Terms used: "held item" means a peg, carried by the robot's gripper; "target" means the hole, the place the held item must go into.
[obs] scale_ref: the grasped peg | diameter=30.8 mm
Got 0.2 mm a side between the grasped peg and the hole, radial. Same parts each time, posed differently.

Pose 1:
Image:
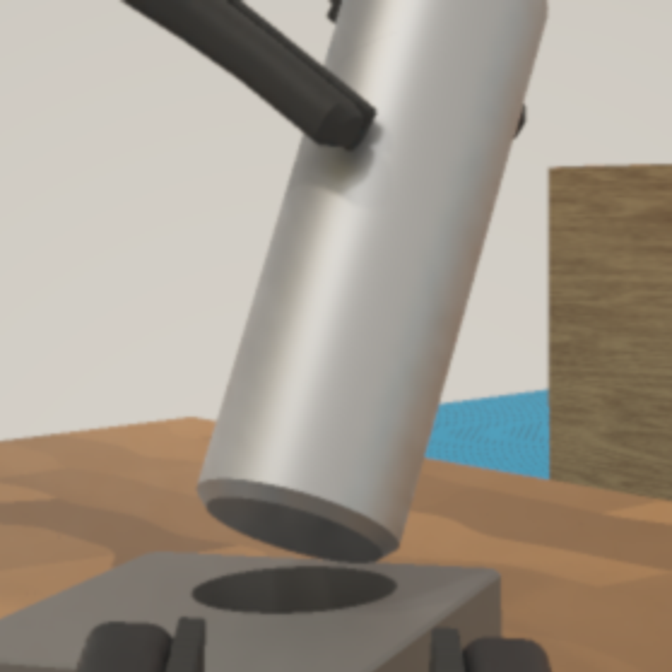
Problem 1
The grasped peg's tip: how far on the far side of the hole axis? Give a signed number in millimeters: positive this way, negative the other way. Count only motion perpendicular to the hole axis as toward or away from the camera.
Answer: -7
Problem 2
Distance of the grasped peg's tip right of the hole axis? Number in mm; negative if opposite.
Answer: 0
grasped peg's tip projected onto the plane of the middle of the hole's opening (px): (296, 598)
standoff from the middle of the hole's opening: 10 mm

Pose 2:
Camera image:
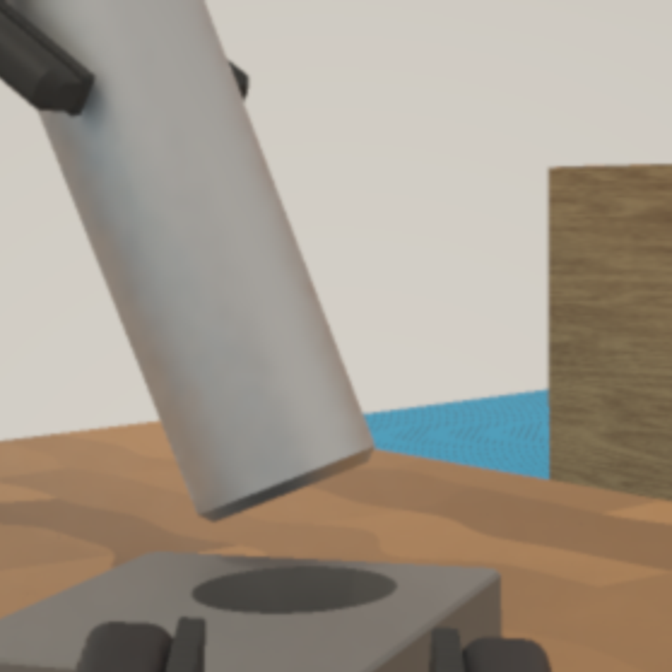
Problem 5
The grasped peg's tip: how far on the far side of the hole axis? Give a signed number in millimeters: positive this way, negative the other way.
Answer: 24
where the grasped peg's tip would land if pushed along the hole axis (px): (293, 555)
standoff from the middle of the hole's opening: 10 mm

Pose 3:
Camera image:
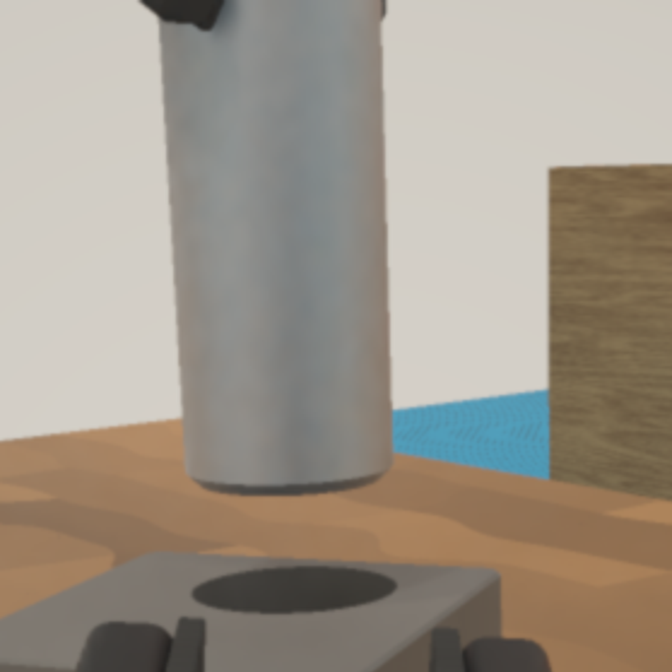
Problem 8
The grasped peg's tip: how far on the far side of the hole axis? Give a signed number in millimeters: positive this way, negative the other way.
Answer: 0
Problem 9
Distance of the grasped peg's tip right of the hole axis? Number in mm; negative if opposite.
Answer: 0
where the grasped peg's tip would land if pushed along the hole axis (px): (294, 588)
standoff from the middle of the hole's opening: 17 mm

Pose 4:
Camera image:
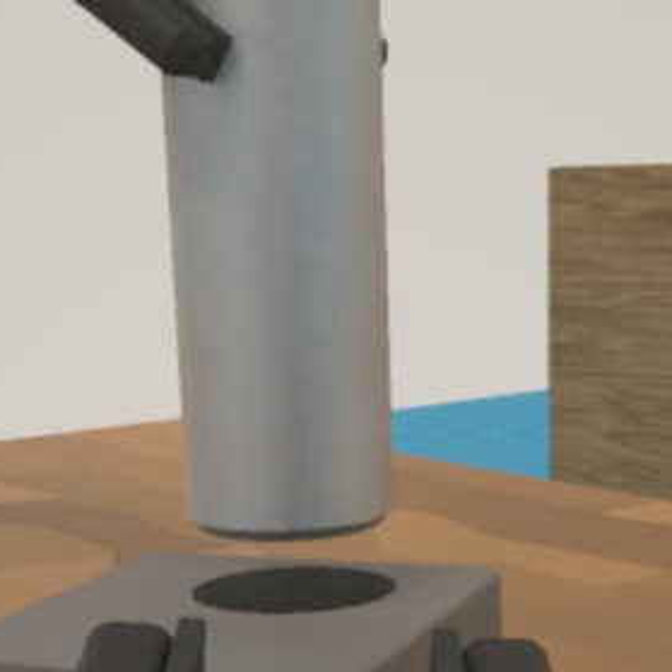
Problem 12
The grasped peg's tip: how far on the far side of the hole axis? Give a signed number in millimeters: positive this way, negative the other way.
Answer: 0
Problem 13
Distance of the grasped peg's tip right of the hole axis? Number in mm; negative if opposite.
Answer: 0
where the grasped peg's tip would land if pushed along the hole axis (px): (294, 588)
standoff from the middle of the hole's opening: 10 mm

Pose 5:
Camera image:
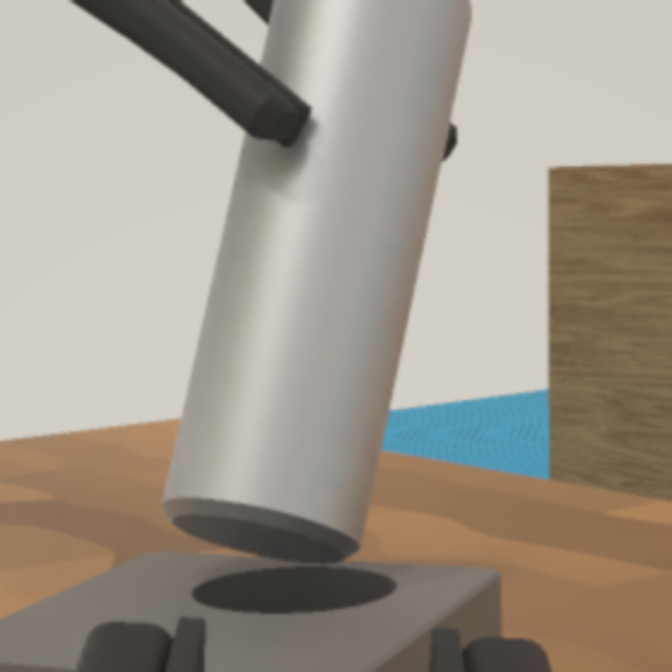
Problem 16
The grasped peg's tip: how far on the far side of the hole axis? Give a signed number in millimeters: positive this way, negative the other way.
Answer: 4
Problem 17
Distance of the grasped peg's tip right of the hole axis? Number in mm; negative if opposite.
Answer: -5
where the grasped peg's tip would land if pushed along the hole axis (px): (260, 585)
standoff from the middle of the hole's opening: 7 mm

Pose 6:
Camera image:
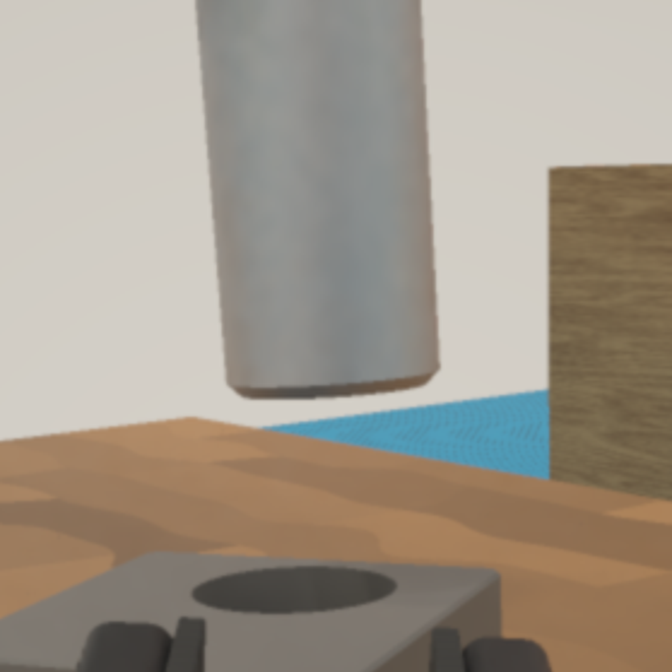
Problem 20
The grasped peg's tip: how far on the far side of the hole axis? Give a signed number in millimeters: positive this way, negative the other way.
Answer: -5
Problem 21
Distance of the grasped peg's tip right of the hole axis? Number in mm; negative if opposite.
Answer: 7
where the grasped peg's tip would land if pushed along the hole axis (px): (341, 594)
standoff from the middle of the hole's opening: 30 mm

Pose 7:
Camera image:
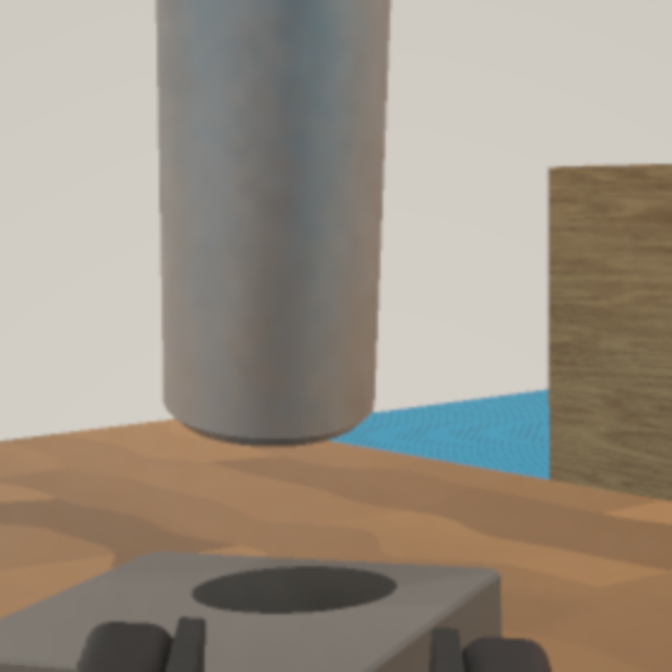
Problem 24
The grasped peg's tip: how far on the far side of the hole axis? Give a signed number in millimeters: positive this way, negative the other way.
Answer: -1
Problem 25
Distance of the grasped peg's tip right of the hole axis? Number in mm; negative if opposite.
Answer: -3
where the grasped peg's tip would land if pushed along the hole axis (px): (277, 590)
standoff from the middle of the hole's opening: 27 mm
